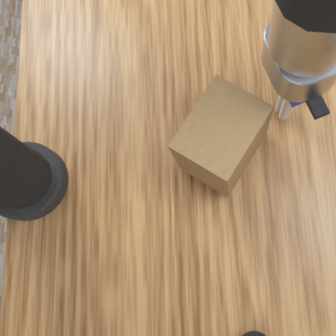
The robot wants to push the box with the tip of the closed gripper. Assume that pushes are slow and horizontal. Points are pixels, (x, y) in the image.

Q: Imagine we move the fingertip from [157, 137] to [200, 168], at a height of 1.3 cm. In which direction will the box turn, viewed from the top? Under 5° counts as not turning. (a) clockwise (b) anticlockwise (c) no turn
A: b
